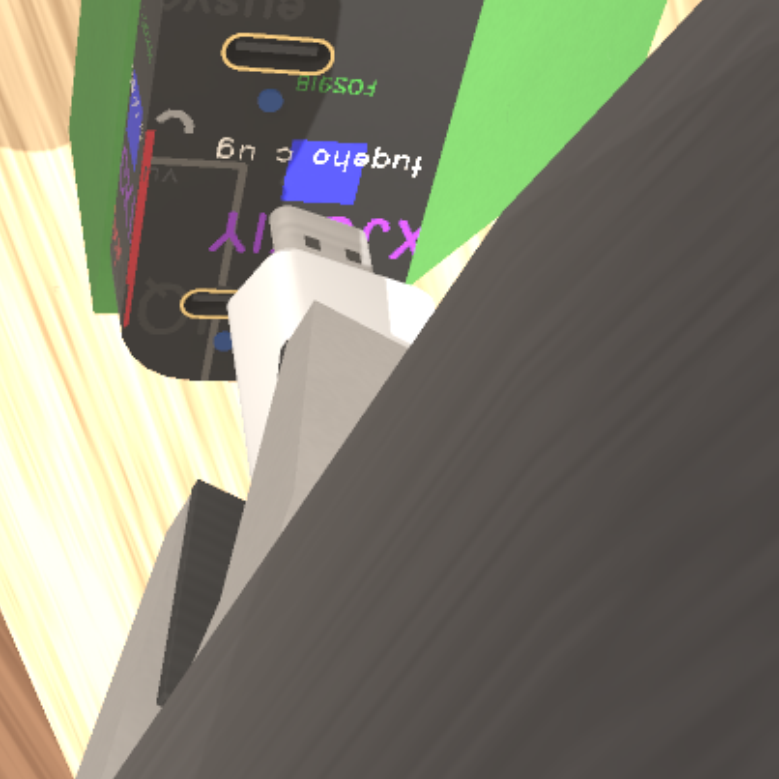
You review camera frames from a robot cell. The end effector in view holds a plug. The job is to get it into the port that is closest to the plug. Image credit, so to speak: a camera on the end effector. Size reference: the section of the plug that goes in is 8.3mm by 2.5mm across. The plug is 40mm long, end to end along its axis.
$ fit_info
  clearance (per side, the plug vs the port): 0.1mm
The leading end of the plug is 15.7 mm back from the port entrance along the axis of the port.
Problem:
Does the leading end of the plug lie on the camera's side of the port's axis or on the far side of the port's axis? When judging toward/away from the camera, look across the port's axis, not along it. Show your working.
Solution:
Tip at [318, 225], port at [278, 54]
Gap along the axis ≈ 15.7 mm
Pushed straight in, it lands at [284, 106]
Its miss has a component of 51.7 px away from the camera
Scale that way ≈ 10.61 px/mm
Offset = 51.7 / 10.61 = 4.9 mm
=> Far side
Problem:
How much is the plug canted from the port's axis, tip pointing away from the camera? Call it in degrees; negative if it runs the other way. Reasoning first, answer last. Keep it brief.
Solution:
If it were straight, the plug would be seen about 39° from end-on
It's seen about 50° from end-on
Its back end leans 50 - 39 = 11° away from the camera, so its tip points towards the camera
=> -11
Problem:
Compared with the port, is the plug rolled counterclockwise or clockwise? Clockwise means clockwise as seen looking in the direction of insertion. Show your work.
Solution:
Across its tip, its midline runs from [272, 210] to [362, 240]
Matched to the port, that would run from [265, 222] to [370, 227]
So it's rolled about 21° clockwise
=> Clockwise
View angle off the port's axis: 34 degrees
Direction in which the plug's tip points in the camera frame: [-0.15, -0.86, 0.49]
